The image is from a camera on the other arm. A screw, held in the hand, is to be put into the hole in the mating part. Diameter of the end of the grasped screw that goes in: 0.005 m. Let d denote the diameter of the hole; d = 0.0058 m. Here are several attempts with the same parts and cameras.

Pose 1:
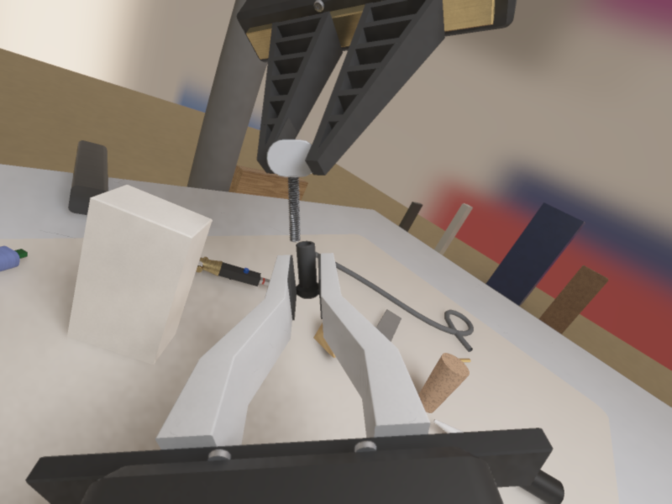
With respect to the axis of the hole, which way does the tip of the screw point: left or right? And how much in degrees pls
3 degrees left

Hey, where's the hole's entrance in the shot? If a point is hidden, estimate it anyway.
(305, 243)

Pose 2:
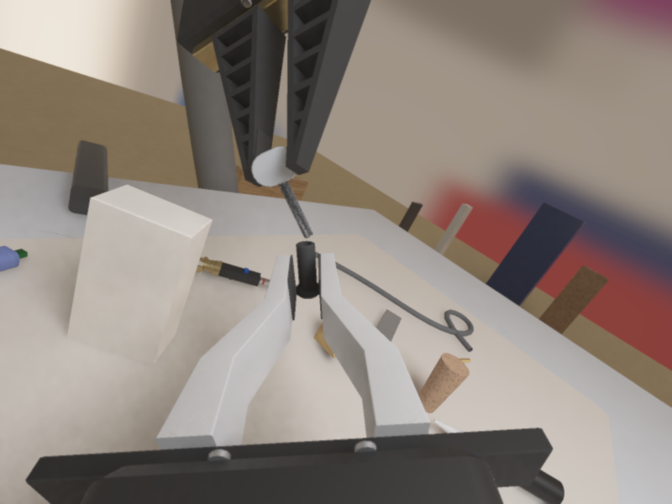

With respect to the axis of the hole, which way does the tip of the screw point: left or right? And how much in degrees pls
21 degrees right

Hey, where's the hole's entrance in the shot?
(305, 243)

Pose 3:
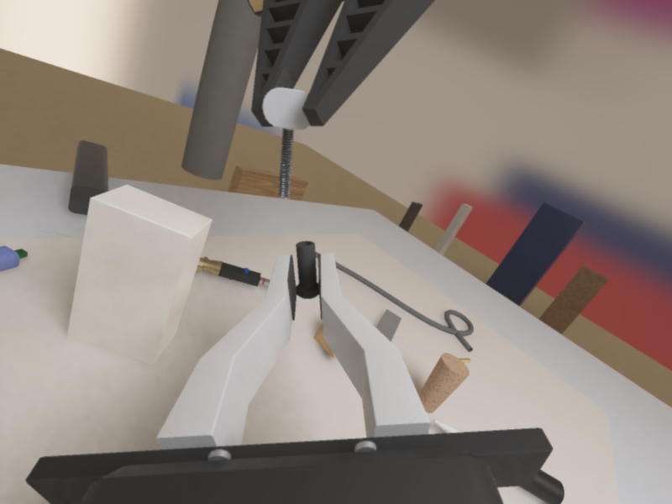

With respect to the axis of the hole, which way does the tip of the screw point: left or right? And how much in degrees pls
9 degrees left

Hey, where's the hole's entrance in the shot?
(305, 243)
